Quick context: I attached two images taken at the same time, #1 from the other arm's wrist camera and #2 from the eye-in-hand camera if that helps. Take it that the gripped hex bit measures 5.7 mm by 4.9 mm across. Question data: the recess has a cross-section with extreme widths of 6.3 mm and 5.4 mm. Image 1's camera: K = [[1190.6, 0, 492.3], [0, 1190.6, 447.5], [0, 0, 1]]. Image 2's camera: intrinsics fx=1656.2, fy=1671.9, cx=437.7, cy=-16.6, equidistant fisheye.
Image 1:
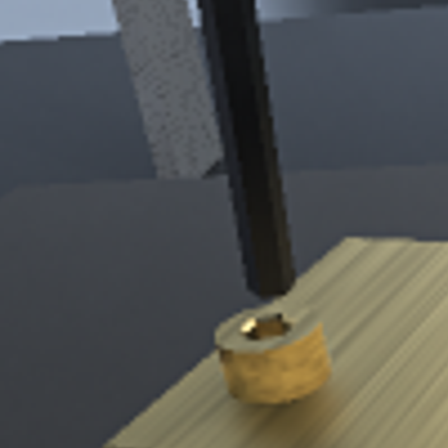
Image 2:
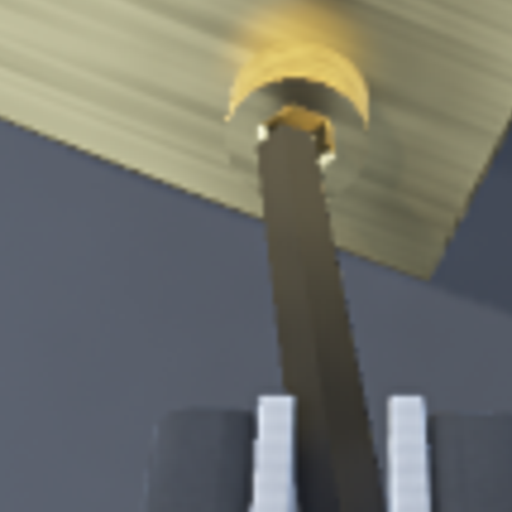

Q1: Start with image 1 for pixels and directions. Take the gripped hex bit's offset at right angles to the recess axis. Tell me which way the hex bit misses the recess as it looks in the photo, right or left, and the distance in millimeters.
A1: Right, 1.6 millimeters
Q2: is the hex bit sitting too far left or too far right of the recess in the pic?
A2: too far right
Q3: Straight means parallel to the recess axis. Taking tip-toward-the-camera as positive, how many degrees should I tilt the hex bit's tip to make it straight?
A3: 7 degrees
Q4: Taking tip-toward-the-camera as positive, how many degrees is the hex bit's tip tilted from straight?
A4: -7 degrees
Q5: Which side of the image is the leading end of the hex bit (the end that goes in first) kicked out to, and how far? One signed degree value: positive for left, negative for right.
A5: 3°
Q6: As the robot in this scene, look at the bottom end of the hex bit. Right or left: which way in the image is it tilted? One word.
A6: left
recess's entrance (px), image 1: (267, 327)
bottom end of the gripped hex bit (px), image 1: (272, 289)
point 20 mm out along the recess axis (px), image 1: (229, 163)
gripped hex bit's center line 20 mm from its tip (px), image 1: (246, 125)
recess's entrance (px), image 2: (296, 141)
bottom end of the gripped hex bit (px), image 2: (287, 152)
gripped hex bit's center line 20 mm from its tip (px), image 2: (305, 266)
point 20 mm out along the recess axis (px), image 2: (287, 267)
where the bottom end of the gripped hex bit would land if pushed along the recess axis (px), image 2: (289, 127)
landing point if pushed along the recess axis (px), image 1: (280, 323)
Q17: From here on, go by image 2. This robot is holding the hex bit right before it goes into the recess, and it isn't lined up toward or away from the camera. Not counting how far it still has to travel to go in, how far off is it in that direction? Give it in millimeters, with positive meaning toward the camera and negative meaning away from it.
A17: +1.4 mm
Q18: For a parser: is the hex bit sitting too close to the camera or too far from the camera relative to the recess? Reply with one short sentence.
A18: It is too close to the camera.
